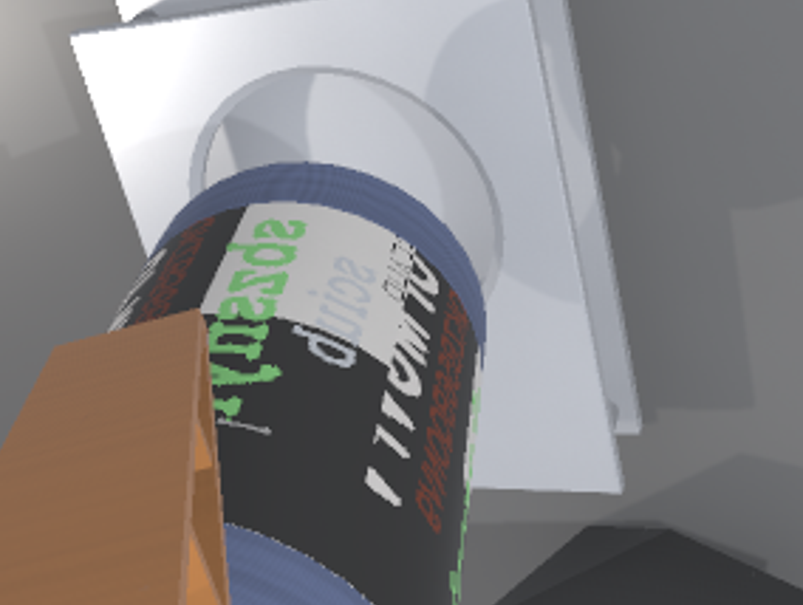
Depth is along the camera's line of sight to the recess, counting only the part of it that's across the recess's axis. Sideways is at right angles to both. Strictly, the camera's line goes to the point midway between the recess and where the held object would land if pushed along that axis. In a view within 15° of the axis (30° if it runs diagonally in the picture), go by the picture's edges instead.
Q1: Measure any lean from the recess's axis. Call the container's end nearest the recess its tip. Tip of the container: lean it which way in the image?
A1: Right
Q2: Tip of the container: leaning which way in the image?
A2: Left
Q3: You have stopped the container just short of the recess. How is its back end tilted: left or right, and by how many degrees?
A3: Right, 8°
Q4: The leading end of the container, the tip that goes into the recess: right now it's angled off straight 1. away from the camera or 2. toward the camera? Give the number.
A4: 1
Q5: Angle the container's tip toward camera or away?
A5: toward
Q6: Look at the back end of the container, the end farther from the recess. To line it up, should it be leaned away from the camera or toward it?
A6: Away
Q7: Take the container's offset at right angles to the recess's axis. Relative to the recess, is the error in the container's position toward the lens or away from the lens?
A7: Toward the lens
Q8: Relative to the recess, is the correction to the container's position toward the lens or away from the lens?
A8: Away from the lens
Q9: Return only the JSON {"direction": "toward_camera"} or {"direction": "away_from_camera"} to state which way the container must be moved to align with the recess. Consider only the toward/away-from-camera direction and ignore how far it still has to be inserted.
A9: {"direction": "away_from_camera"}
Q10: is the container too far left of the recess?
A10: no
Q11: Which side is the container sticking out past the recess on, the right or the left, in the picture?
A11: right
